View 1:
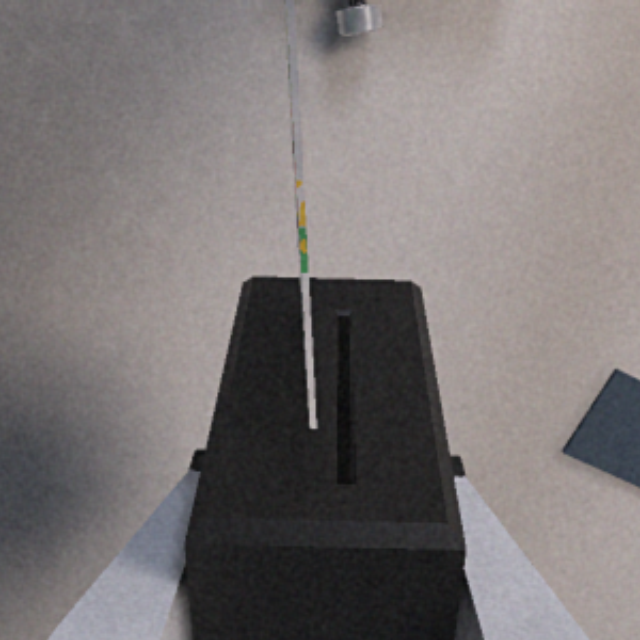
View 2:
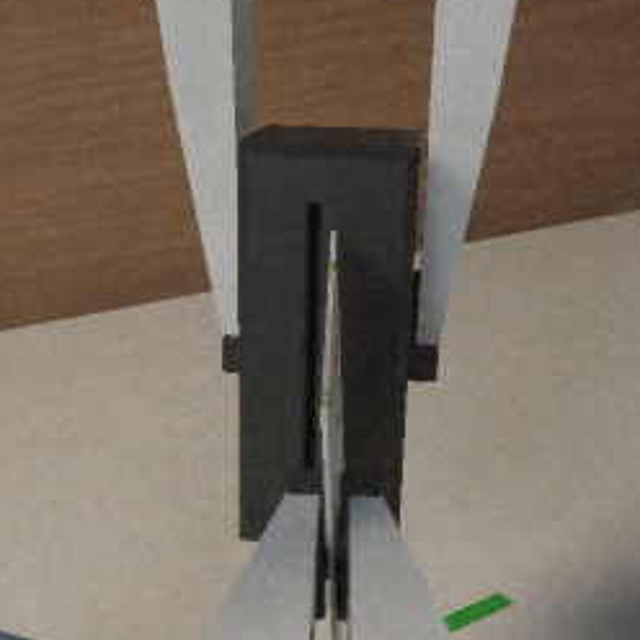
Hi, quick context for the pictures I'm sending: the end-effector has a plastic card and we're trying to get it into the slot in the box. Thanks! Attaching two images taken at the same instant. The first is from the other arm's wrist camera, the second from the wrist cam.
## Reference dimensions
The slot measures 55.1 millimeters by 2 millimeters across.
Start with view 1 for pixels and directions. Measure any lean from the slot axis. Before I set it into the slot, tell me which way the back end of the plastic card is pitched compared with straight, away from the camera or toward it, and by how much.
Away from the camera by 5.7°
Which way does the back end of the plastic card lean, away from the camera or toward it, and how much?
Away from the camera, 5.7 degrees.
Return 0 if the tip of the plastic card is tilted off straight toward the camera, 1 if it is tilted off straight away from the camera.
0
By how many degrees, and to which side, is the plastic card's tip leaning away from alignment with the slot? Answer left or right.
3.5 degrees, right
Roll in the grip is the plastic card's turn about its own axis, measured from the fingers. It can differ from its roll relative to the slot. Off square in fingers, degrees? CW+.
-3.4°
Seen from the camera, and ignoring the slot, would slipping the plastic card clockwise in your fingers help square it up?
Yes
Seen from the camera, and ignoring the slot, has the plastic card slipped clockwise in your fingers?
No
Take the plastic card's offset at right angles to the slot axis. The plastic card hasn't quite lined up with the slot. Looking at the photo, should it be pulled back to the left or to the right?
It should be pulled back to the right.
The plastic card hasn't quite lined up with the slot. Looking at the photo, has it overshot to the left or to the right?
It has overshot to the left.
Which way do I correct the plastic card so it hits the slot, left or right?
right
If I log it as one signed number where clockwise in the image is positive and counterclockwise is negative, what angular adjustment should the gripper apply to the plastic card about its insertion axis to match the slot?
3.4°
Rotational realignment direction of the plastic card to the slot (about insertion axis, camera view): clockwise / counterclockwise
clockwise
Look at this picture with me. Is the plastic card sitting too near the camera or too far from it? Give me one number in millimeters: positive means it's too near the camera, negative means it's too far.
-3.0 mm
